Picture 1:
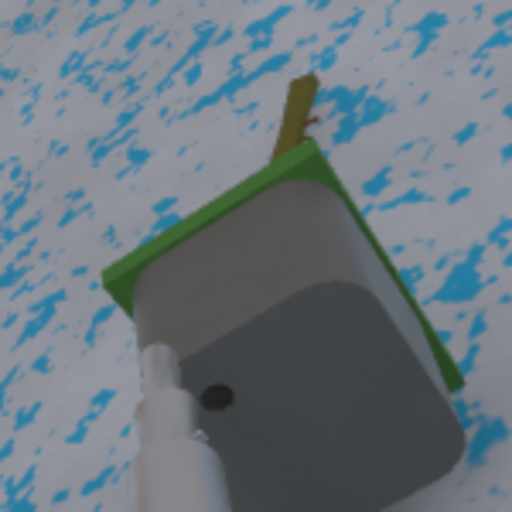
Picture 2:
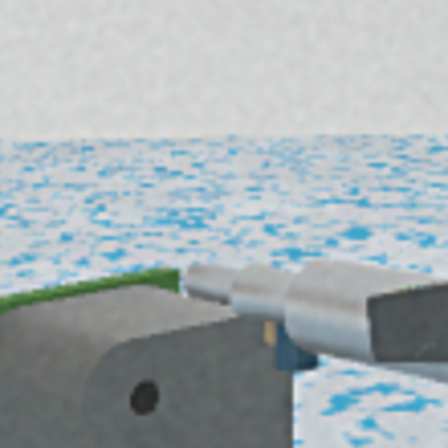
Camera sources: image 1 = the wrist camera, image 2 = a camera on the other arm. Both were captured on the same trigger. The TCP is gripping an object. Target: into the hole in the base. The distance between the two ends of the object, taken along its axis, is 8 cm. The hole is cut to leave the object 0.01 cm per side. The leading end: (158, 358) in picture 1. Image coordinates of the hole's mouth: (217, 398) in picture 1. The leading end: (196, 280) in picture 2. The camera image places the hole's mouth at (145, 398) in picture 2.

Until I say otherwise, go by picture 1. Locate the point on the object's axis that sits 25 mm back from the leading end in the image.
(174, 471)

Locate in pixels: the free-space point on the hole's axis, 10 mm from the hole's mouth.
(224, 438)

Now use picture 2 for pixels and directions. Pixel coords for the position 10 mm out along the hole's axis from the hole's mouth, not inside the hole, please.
(184, 412)

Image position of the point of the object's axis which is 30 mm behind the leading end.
(341, 309)

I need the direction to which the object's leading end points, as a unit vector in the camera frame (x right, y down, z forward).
[-0.56, -0.28, 0.78]

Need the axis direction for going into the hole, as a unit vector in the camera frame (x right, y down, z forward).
[-0.55, -0.30, 0.78]

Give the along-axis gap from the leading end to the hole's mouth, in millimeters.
11.7 mm

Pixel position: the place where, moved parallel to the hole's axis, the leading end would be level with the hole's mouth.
(148, 268)

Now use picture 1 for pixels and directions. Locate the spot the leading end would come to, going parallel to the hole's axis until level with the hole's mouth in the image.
(151, 311)

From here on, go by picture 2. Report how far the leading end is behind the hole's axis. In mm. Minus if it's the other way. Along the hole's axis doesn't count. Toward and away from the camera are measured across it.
-6.6

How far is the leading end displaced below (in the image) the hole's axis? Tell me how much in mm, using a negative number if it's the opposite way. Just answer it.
-19.0

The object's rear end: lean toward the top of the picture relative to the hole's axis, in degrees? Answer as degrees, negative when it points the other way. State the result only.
1
